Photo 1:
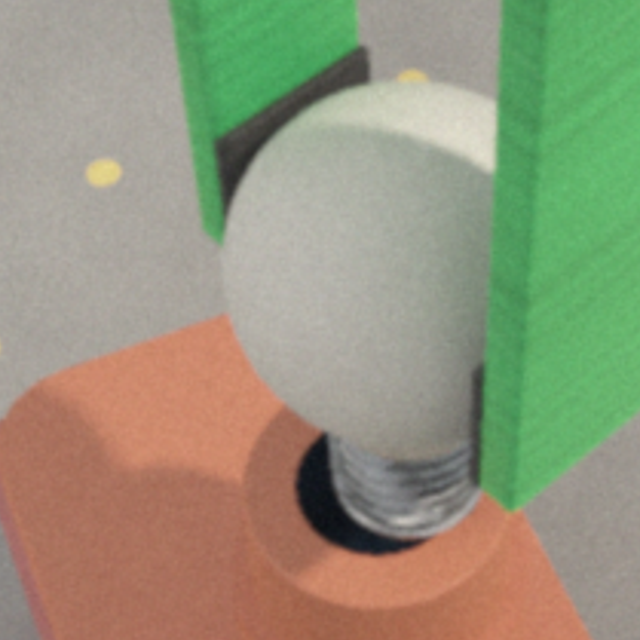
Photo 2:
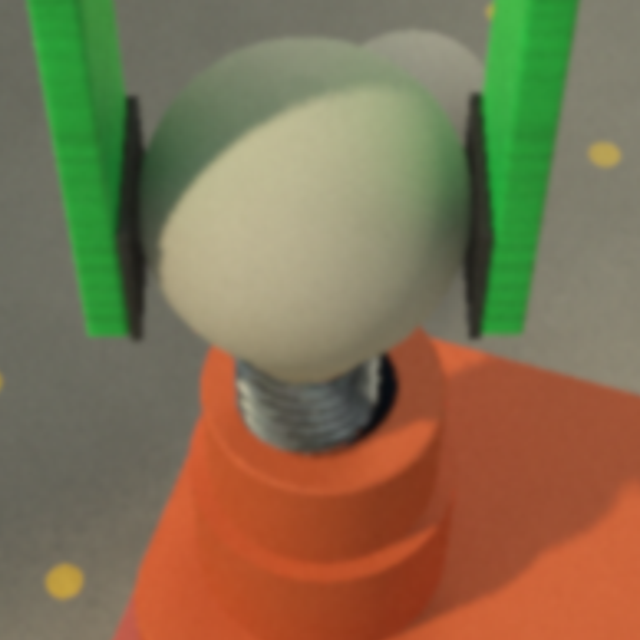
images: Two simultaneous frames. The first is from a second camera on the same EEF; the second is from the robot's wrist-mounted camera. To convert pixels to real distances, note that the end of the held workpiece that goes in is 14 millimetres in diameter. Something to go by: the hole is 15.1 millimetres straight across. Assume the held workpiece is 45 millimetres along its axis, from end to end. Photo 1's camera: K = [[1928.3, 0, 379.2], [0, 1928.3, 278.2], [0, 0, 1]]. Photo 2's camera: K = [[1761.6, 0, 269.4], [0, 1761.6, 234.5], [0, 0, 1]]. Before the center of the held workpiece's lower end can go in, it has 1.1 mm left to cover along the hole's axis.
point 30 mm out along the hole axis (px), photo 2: (325, 198)
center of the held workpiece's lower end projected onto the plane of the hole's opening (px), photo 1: (409, 481)
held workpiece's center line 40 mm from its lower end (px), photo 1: (405, 190)
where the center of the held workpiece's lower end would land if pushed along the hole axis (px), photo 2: (305, 403)
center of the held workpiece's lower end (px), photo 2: (305, 397)
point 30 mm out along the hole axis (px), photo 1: (369, 283)

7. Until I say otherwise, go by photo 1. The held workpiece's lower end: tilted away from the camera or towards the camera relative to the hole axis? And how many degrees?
0.0 degrees
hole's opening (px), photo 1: (377, 483)
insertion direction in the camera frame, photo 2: [0.02, 0.60, 0.80]
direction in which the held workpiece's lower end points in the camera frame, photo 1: [0.02, 0.60, 0.80]

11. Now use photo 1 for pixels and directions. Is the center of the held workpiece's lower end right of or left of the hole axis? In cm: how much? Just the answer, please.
right, 0.29 cm
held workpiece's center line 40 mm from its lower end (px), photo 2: (304, 136)
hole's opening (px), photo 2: (323, 383)
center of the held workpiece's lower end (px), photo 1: (409, 475)

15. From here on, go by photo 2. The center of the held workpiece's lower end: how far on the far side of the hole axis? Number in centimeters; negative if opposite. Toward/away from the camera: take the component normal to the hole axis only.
-0.23

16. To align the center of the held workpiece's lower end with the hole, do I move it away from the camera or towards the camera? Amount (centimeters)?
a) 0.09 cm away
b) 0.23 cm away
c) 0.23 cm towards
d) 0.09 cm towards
b
